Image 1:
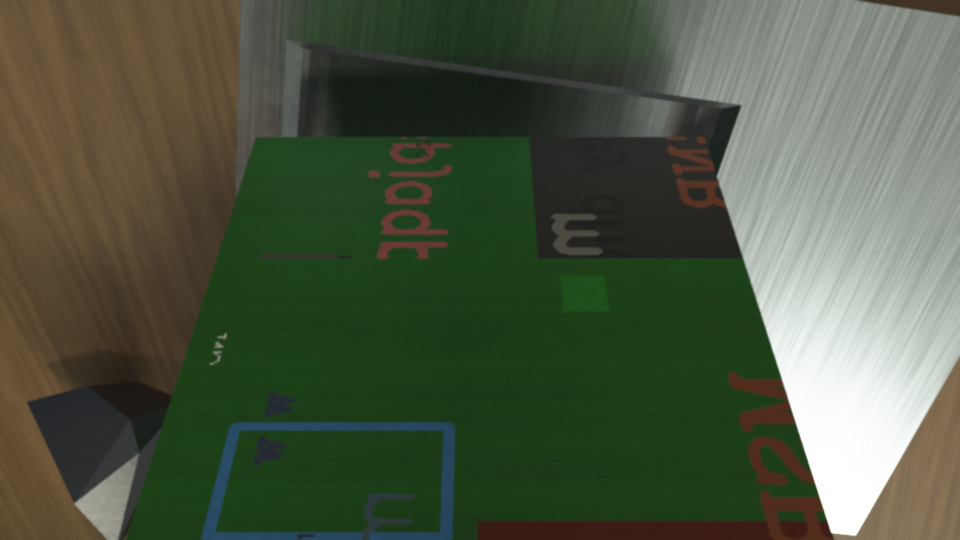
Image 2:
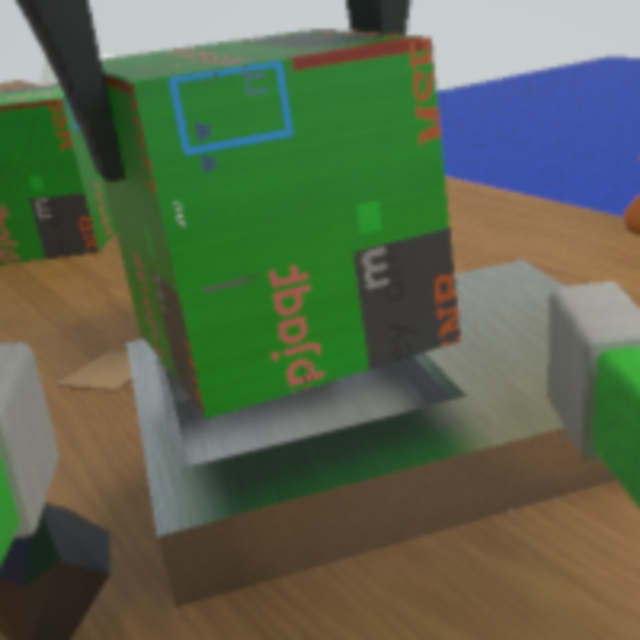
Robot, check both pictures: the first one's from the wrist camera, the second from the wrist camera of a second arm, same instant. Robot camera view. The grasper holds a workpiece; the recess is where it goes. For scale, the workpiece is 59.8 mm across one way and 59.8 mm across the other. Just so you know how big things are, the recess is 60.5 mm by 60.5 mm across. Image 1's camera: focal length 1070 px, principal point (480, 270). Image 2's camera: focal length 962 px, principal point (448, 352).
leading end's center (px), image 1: (479, 308)
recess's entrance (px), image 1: (482, 255)
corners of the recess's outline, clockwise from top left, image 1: (300, 55), (724, 115), (623, 411), (281, 372)
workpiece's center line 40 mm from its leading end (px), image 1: (479, 519)
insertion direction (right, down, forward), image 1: [0.00, -0.61, 0.79]
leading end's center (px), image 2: (292, 338)
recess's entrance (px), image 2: (298, 376)
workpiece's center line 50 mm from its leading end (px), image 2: (256, 129)
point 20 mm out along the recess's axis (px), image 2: (285, 300)
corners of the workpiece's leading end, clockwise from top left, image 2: (140, 335), (354, 278), (461, 342), (206, 420)
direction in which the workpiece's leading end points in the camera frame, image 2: [0.09, 0.91, 0.39]
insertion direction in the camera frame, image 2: [0.09, 0.91, 0.39]
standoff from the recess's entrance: 11 mm
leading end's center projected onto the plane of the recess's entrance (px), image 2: (299, 379)
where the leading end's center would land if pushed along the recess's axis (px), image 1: (479, 264)

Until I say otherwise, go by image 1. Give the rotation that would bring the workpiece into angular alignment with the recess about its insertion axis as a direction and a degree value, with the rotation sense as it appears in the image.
clockwise 9 deg

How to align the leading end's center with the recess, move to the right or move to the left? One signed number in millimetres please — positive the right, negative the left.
0

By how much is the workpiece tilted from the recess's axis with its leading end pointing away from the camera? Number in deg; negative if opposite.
0

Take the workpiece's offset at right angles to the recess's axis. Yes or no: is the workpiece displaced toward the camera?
No

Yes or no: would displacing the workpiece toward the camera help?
Yes
